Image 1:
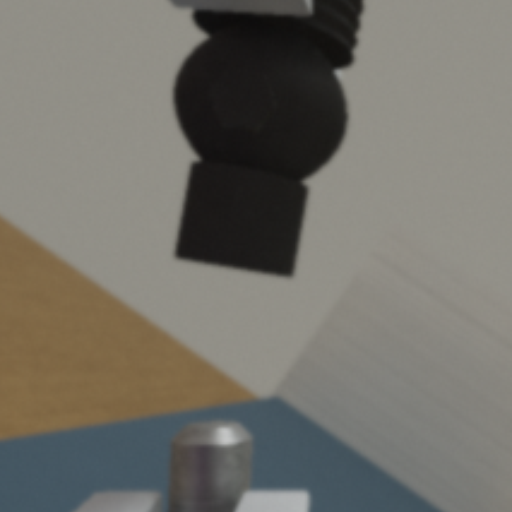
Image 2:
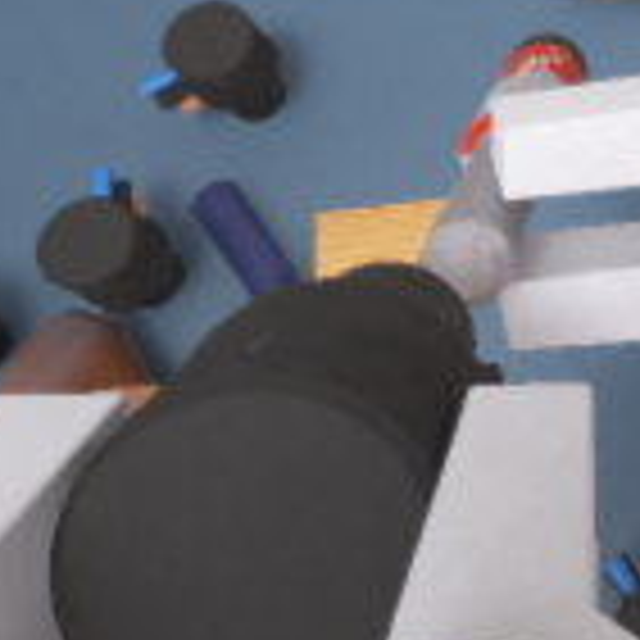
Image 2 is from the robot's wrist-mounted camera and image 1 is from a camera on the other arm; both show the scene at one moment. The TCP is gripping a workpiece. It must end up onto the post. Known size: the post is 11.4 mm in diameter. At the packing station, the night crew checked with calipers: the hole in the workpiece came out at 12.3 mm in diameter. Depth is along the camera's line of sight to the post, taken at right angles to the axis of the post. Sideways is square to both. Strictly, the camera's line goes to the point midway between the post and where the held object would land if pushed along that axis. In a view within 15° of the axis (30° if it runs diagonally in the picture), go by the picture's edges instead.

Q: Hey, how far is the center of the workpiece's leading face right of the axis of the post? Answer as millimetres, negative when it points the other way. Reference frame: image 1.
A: +2.2
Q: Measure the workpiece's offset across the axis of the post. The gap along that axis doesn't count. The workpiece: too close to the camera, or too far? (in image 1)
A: Too far
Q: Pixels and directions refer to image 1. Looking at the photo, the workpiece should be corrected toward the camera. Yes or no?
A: Yes
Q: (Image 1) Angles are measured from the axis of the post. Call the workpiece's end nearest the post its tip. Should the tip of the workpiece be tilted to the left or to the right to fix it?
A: The tip should be tilted to the right.
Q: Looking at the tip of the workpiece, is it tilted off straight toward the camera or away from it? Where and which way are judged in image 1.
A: Away
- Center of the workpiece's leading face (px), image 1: [234, 268]
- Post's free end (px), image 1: [213, 424]
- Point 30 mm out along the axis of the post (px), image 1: [222, 225]
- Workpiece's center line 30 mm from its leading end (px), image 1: [268, 82]
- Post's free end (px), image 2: [463, 270]
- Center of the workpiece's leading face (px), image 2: [385, 347]
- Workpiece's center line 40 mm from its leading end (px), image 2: [286, 508]
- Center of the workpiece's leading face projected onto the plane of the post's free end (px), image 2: [428, 262]
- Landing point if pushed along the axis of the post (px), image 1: [228, 420]
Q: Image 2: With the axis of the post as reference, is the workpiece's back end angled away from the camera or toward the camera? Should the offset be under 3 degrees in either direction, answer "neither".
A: Toward
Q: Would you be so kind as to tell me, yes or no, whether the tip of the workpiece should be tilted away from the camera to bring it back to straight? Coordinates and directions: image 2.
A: No
